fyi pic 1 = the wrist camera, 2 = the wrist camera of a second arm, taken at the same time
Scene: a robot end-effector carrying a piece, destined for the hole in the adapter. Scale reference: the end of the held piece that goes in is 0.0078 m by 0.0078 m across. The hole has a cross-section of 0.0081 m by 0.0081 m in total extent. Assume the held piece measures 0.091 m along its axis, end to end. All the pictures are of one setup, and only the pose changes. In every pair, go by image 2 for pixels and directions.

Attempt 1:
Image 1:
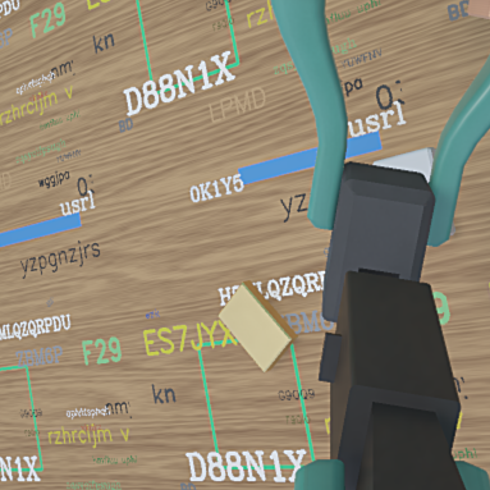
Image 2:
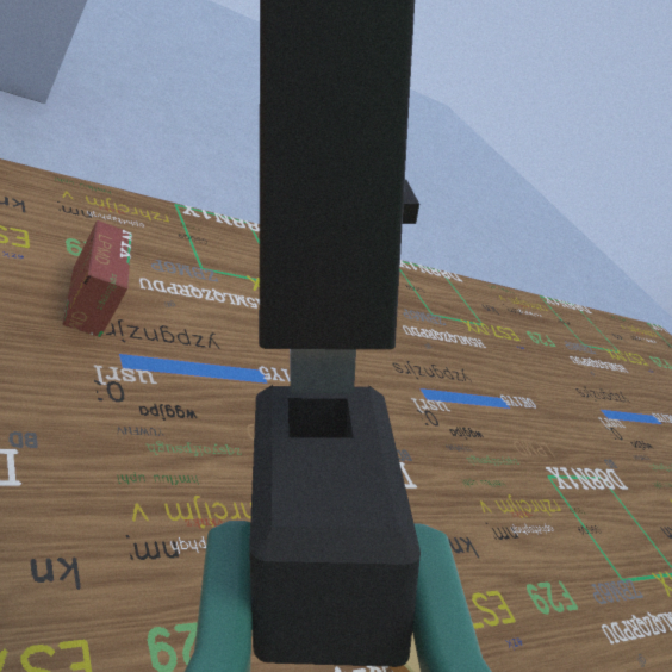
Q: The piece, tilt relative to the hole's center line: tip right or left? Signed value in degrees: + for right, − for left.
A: 0

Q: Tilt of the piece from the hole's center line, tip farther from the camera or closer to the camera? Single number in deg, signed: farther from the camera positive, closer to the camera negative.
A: 0

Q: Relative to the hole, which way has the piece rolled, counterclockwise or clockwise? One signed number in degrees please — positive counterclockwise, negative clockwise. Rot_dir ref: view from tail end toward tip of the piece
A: 0

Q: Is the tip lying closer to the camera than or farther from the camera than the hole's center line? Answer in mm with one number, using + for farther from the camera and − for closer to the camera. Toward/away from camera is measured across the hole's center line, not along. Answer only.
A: 0.1

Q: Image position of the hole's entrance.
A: [319, 417]

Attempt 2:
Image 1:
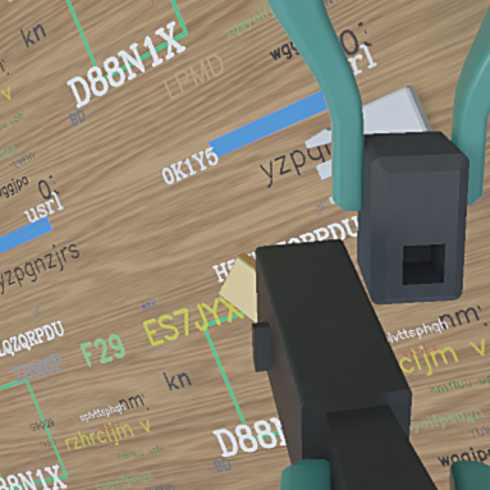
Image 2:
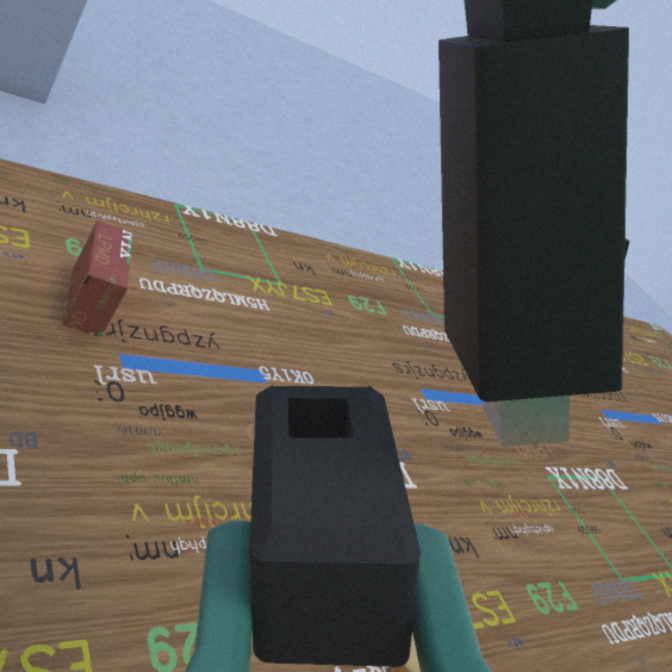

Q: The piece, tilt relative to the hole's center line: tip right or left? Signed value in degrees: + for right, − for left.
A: 7

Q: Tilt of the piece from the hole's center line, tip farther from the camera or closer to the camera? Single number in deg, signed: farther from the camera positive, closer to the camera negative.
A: -4

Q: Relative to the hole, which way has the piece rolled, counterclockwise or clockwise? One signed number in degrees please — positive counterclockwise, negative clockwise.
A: 0

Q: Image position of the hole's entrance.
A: [319, 417]
